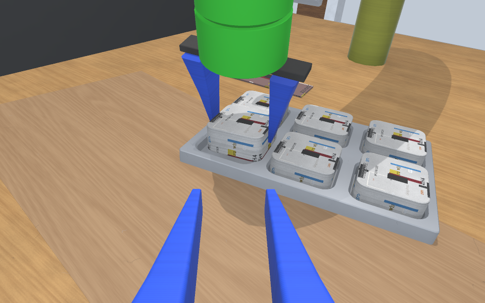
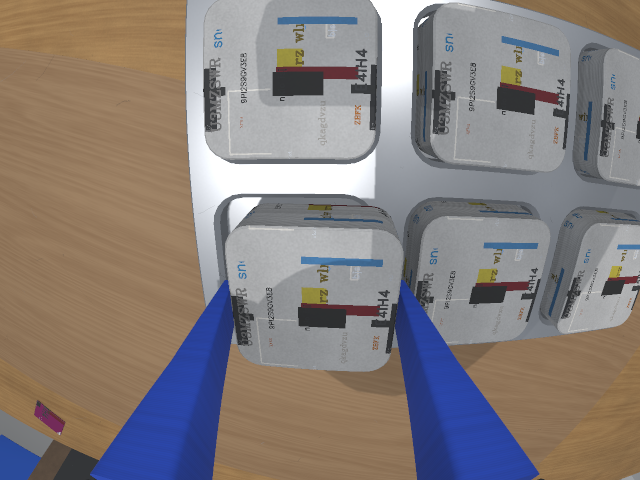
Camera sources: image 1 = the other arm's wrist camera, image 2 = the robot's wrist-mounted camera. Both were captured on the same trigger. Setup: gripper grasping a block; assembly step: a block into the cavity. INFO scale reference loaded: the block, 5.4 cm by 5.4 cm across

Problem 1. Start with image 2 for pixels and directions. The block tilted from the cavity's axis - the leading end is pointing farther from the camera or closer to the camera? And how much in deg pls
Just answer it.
Closer, 1 degree
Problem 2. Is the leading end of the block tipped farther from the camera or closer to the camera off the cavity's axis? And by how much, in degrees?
Closer, 1 degree
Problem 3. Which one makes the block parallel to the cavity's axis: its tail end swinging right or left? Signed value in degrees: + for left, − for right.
-3
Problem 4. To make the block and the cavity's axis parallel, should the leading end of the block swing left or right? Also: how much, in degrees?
Left, 3 degrees
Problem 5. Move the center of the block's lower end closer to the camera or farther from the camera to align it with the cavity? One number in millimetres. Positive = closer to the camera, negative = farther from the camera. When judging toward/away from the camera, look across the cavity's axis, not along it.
-1.5
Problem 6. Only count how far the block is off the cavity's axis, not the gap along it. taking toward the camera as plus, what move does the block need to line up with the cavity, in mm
-1.5 mm
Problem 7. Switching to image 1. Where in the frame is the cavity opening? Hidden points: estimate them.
(233, 141)
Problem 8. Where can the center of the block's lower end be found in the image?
(243, 142)
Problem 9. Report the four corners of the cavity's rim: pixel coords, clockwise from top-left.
(193, 147), (220, 122), (271, 136), (249, 165)
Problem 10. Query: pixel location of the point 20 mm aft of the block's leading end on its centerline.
(243, 124)
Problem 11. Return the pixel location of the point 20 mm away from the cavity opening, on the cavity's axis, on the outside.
(235, 123)
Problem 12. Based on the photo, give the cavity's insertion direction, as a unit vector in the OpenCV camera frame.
[-0.07, 0.84, 0.54]
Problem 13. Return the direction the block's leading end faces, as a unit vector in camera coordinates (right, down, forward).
[-0.01, 0.84, 0.54]
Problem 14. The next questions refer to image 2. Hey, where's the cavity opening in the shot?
(294, 270)
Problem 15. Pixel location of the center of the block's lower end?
(318, 272)
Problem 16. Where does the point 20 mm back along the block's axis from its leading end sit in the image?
(313, 300)
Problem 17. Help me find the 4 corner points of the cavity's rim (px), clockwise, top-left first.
(216, 199), (371, 200), (362, 331), (230, 327)
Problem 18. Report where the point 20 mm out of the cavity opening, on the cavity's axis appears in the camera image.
(288, 296)
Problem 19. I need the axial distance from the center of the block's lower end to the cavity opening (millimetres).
2.0 mm
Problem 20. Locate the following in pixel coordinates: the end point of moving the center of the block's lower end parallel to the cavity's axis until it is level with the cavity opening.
(318, 270)
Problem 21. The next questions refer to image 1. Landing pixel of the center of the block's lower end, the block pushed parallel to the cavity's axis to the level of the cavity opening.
(242, 144)
